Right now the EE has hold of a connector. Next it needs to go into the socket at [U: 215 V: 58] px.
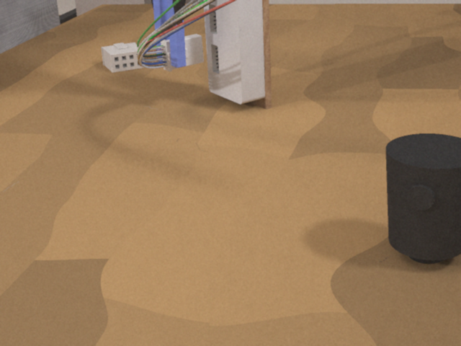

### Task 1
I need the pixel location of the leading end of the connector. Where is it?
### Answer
(200, 48)

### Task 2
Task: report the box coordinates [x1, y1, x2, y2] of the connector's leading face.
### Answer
[196, 33, 204, 62]

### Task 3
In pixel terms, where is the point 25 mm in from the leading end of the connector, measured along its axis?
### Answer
(166, 55)

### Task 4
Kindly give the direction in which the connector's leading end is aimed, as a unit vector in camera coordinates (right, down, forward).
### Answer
[0.84, -0.27, 0.46]

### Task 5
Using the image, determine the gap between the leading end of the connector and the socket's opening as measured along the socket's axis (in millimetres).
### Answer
3 mm

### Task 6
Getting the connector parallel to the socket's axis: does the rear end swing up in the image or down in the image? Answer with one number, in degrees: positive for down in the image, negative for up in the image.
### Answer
-1

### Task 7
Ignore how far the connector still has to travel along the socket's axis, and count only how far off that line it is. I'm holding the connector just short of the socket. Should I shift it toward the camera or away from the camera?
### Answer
I should shift it toward the camera.

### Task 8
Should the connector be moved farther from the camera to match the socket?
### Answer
No

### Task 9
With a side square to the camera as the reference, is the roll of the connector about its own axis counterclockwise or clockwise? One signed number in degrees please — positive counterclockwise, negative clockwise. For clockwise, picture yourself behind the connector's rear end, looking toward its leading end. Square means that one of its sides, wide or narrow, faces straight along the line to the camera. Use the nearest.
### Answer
-16

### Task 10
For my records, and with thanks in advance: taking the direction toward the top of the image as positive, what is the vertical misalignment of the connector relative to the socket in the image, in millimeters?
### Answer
+9 mm

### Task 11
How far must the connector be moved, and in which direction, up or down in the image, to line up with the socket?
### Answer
9 mm down
